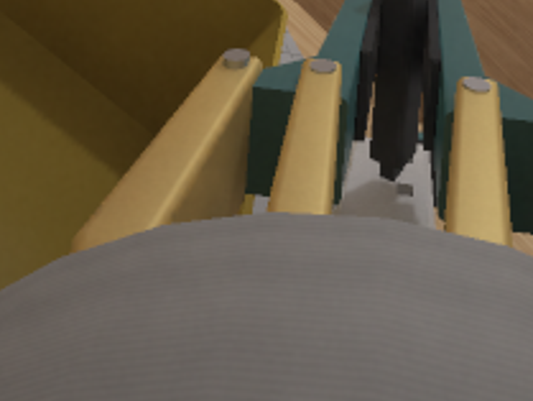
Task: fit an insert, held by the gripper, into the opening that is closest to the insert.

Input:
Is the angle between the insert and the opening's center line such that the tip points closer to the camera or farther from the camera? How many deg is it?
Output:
12 degrees farther
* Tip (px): (391, 173)
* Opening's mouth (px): (404, 189)
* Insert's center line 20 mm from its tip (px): (397, 93)
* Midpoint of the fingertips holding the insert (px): (403, 22)
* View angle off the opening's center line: 68 degrees
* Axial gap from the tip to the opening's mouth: 3.0 mm
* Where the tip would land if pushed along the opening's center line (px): (390, 186)
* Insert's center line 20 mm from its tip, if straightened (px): (399, 86)
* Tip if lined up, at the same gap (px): (405, 176)
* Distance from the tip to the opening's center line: 3.6 mm
